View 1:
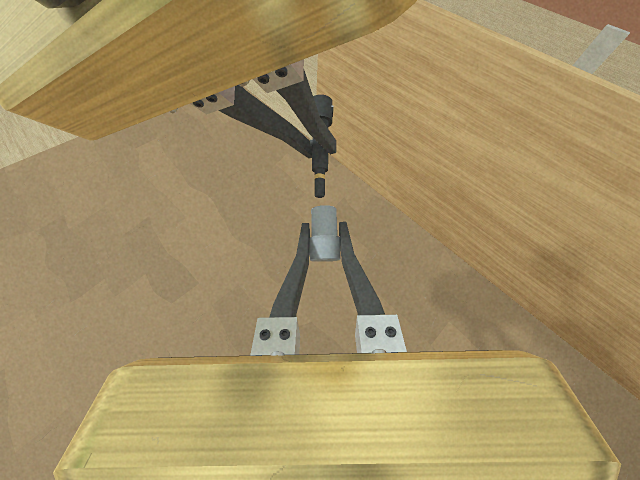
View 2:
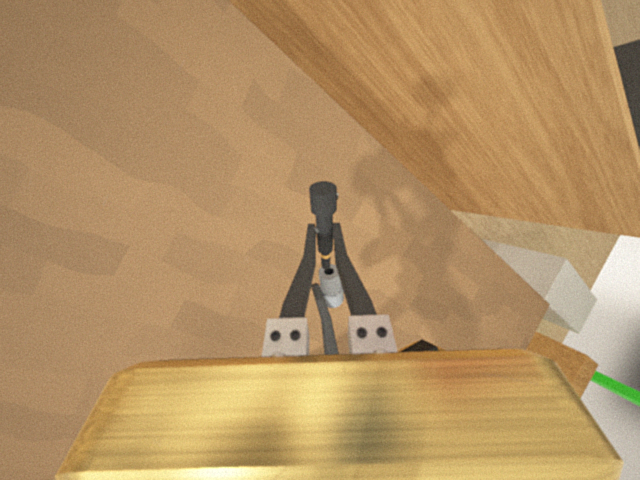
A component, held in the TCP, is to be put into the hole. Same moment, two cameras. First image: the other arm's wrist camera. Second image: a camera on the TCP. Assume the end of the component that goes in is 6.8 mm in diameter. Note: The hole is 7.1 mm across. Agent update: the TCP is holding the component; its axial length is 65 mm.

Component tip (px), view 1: (319, 196)
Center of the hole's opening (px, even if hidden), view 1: (323, 208)
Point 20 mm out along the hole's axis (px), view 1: (322, 179)
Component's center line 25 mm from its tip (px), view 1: (320, 159)
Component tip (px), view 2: (326, 266)
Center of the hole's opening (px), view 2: (329, 271)
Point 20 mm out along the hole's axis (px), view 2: (326, 251)
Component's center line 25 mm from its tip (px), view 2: (325, 240)
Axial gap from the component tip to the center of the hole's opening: 8 mm
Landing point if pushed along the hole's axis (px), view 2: (326, 273)
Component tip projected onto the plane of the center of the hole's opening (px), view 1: (319, 208)

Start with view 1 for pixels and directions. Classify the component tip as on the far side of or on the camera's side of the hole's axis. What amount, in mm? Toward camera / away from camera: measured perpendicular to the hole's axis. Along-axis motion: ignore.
1 mm to the camera's side

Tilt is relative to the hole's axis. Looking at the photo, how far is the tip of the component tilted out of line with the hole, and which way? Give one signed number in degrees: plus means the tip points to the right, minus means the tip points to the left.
-2°

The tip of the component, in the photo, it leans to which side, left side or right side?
left

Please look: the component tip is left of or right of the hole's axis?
Left

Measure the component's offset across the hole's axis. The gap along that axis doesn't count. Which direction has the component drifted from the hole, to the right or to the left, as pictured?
It has drifted to the left.

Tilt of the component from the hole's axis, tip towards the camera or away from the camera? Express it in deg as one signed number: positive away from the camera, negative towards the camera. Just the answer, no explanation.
3

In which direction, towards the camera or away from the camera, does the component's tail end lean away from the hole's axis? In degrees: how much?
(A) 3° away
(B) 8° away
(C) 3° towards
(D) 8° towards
C

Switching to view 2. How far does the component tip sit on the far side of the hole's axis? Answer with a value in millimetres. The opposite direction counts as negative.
-2
